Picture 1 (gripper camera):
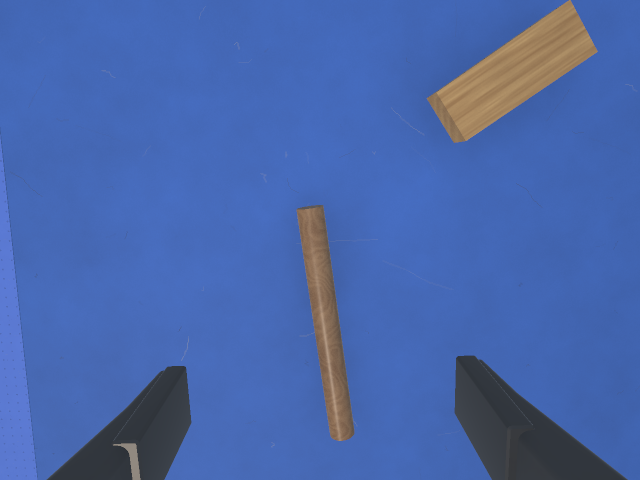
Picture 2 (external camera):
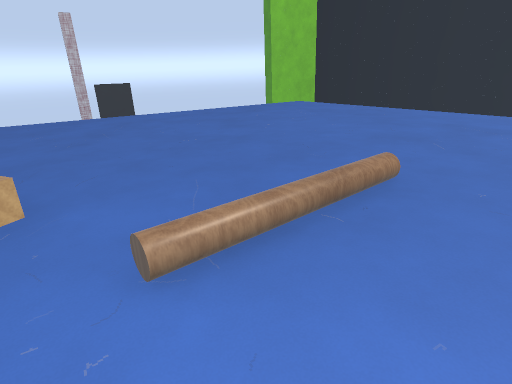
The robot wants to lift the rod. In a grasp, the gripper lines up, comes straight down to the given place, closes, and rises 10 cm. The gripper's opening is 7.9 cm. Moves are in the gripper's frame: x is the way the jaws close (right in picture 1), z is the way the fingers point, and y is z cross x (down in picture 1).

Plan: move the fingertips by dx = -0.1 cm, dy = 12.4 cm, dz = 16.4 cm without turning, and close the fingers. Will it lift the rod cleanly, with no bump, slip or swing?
Yes

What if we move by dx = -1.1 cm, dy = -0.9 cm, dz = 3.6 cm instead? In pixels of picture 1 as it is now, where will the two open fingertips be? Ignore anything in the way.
[185, 322] and [395, 314]

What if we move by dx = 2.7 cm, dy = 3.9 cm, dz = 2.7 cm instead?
[291, 449] and [501, 441]

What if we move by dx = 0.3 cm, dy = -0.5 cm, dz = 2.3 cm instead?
[216, 345] and [443, 337]

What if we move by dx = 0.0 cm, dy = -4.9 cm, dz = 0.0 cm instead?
[174, 233] and [459, 223]
